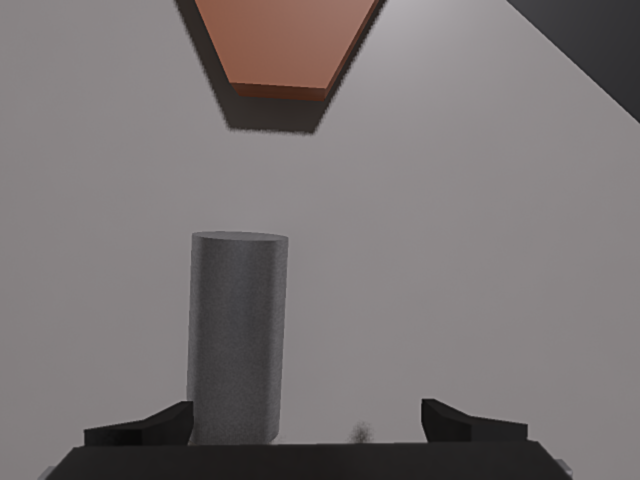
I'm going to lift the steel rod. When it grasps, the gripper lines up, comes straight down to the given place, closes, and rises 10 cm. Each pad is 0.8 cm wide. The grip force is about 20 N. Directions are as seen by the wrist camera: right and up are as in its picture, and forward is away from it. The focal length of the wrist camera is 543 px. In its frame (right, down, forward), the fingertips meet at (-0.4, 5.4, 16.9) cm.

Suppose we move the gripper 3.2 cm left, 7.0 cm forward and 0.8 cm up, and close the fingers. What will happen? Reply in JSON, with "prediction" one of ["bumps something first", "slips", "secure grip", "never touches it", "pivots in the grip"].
{"prediction": "secure grip"}
